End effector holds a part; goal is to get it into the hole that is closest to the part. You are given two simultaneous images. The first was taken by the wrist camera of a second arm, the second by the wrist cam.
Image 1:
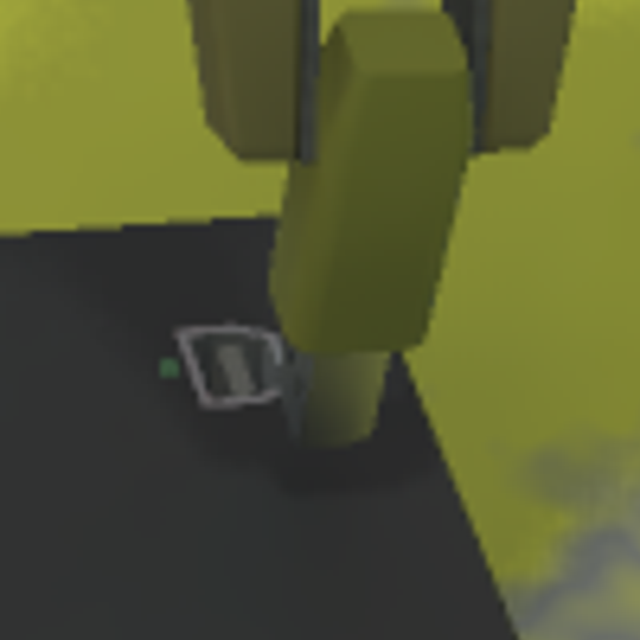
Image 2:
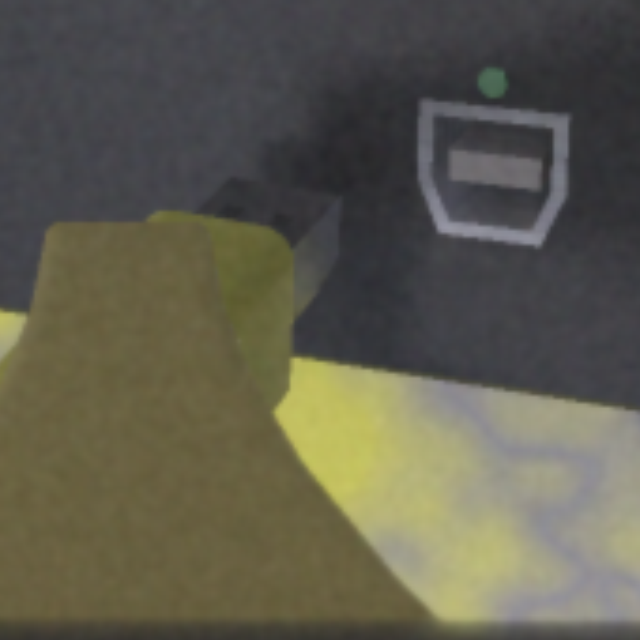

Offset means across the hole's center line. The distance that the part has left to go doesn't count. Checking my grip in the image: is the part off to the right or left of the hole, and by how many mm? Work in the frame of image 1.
Right, 8.7 mm

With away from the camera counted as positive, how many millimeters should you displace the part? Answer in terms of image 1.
10.3 mm

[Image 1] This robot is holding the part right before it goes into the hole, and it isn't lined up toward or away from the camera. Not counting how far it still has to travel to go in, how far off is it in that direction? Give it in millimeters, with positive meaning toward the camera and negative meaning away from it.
+10.3 mm
